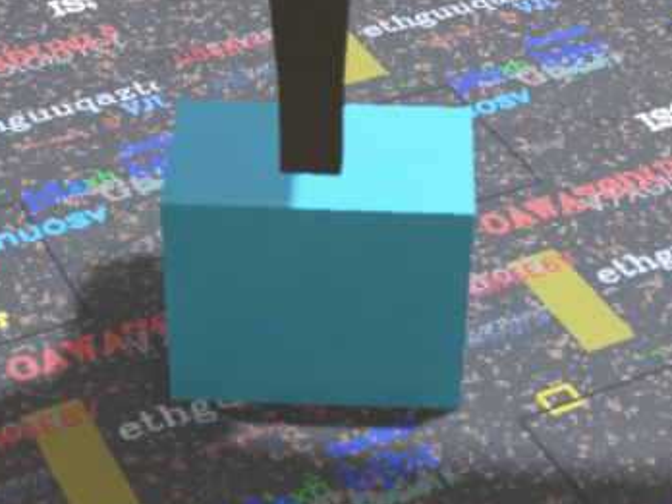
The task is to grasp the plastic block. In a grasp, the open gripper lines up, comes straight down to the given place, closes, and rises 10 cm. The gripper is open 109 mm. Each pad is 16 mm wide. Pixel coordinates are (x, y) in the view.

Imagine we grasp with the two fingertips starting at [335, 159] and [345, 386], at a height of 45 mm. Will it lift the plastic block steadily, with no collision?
Yes.
